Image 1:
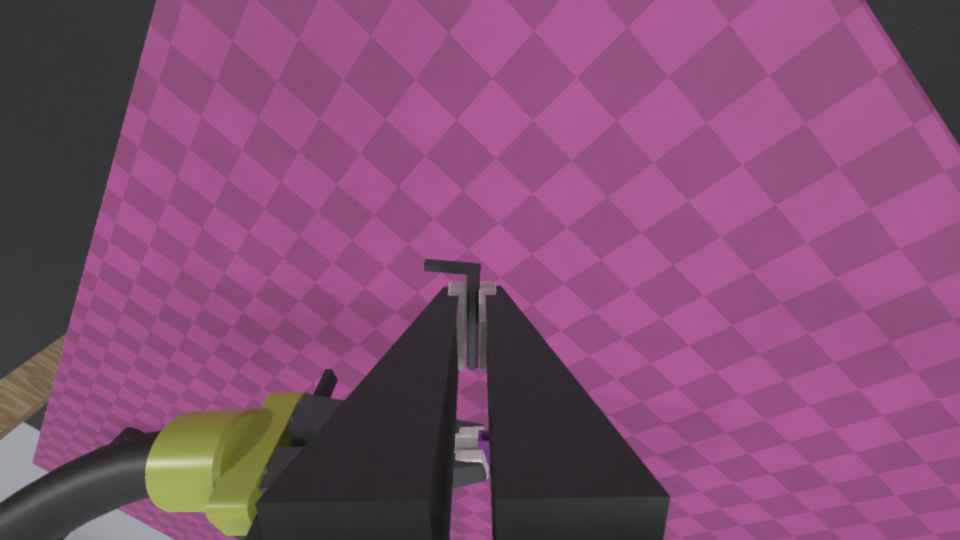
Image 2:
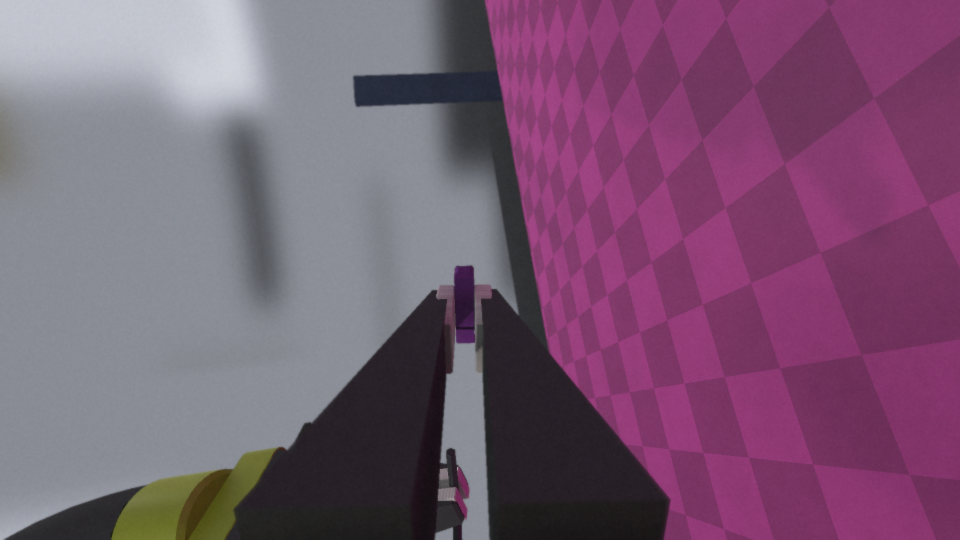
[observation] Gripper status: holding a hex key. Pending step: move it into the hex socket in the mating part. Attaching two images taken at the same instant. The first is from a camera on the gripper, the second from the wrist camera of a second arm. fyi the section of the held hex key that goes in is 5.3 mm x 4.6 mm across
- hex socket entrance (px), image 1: x=485, y=436
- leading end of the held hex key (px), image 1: x=472, y=366
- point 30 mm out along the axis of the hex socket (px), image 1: x=485, y=401
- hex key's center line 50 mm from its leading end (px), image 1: x=473, y=274
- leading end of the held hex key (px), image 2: x=450, y=451
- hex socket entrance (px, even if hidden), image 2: x=465, y=337
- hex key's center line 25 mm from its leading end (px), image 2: x=453, y=483
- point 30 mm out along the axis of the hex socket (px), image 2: x=466, y=389
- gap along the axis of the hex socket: 65.8 mm
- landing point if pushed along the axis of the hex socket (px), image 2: x=445, y=345
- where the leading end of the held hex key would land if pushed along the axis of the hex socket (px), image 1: x=475, y=449

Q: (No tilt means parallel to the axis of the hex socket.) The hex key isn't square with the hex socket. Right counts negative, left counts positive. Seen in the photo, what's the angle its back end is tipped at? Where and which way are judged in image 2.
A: -2°

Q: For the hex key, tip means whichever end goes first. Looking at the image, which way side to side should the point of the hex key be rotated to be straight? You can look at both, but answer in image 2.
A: Right

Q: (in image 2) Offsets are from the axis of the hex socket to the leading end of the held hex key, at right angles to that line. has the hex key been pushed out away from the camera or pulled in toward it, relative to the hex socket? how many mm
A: pulled in toward the camera, 4.5 mm

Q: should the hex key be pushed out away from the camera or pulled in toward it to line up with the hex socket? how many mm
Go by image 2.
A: pushed out away from the camera, 4.5 mm

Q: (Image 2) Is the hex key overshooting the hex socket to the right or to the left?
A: left

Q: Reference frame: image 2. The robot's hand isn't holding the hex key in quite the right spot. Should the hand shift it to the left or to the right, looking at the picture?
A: It should shift it to the right.

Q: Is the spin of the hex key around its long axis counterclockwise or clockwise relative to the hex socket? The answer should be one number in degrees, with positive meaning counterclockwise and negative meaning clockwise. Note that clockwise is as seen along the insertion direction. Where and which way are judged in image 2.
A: -3

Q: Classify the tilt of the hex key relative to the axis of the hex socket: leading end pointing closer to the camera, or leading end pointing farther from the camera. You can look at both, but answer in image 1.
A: closer

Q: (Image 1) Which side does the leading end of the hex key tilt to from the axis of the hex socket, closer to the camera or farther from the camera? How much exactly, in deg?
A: closer, 2 degrees
